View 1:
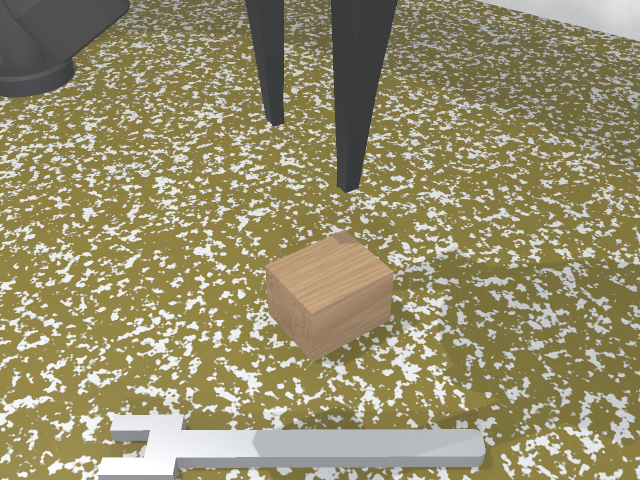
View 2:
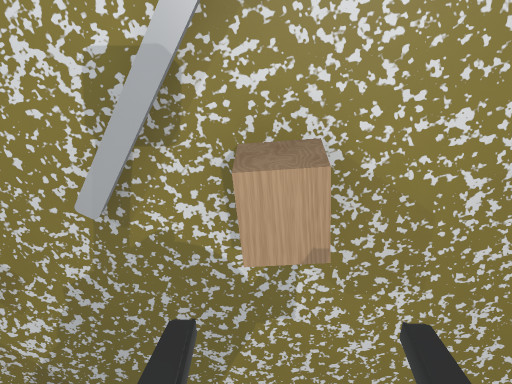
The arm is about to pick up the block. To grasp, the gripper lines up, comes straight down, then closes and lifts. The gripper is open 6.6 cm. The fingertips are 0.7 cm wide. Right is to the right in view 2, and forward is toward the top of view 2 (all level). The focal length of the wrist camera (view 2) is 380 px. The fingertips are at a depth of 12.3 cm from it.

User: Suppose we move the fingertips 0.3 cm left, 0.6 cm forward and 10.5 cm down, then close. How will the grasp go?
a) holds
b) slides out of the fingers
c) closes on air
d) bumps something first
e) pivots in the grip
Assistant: a
